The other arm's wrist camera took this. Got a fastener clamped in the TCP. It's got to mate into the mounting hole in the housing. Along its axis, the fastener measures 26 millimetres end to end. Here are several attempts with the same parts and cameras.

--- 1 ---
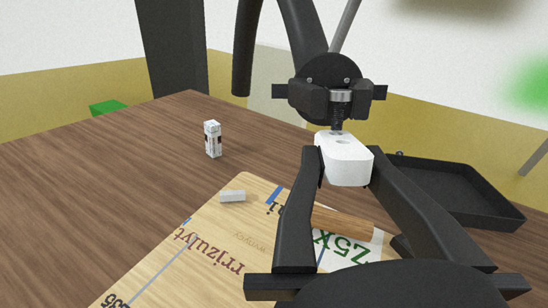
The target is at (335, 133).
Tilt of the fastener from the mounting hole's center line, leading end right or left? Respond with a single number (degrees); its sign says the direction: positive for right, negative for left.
0
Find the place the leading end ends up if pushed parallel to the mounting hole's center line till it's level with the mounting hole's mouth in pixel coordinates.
(335, 133)
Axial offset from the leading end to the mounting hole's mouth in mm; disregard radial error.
2.5 mm

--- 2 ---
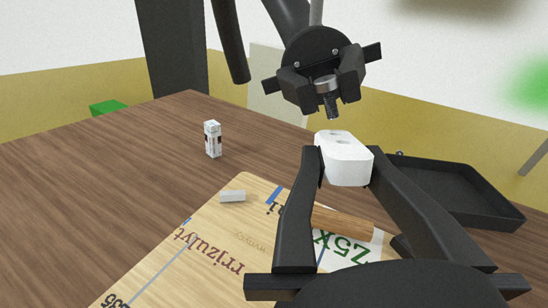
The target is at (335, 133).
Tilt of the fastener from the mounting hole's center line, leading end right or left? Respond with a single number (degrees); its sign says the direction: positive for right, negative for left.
16
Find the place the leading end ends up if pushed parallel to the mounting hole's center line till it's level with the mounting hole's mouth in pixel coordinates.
(331, 133)
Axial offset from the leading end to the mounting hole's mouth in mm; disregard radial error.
11.0 mm

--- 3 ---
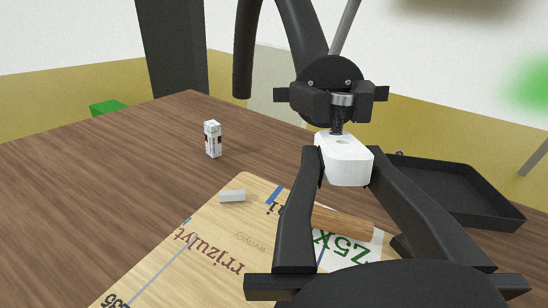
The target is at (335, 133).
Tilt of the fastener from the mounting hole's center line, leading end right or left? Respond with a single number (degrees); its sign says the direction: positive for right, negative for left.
-4
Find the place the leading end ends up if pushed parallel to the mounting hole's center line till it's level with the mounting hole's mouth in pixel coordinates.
(335, 133)
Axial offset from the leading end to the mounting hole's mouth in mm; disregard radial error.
0.4 mm

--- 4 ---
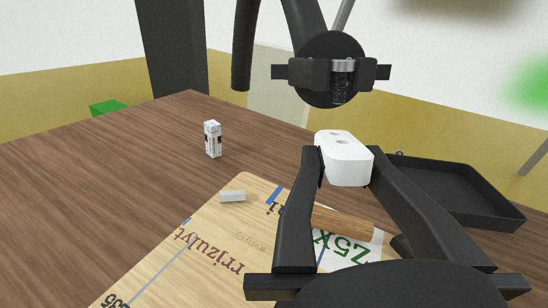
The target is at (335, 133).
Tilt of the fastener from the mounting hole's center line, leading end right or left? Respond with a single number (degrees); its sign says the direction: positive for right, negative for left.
0
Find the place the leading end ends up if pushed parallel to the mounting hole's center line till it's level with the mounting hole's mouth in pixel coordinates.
(335, 133)
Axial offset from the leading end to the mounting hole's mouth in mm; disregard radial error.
20.1 mm

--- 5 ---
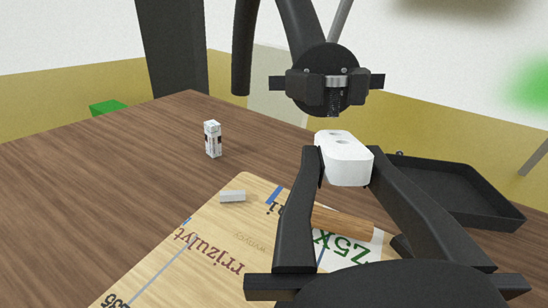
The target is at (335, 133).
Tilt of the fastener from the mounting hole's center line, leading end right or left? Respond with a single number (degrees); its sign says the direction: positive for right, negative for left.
1
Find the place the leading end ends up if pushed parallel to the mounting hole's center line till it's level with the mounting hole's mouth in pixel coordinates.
(331, 132)
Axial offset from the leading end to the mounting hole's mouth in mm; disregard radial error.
10.9 mm

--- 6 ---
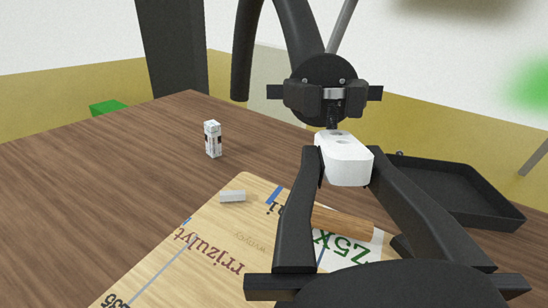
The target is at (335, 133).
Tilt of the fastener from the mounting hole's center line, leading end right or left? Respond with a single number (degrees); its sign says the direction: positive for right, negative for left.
3
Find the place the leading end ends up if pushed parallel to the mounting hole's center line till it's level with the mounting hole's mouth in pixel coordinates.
(331, 134)
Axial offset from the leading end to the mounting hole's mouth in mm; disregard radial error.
3.8 mm

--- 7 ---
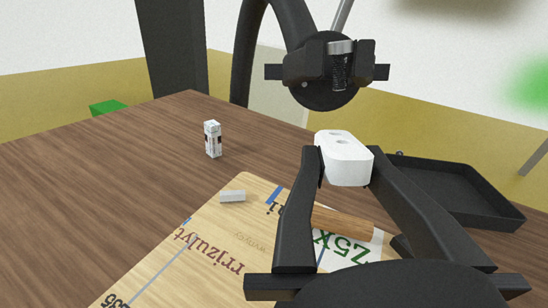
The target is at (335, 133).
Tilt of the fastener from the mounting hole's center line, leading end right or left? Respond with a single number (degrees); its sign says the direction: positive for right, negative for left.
5
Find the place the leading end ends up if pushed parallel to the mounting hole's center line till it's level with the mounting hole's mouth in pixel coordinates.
(334, 137)
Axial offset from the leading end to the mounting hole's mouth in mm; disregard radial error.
29.4 mm

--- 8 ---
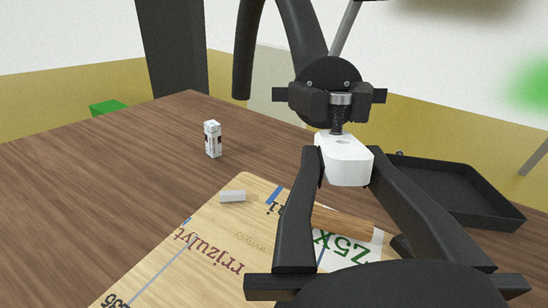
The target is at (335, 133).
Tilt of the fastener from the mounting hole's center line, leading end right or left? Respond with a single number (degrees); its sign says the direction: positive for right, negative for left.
0
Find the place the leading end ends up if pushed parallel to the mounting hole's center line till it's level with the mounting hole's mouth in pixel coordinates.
(336, 133)
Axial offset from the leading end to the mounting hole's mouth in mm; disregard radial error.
0.7 mm
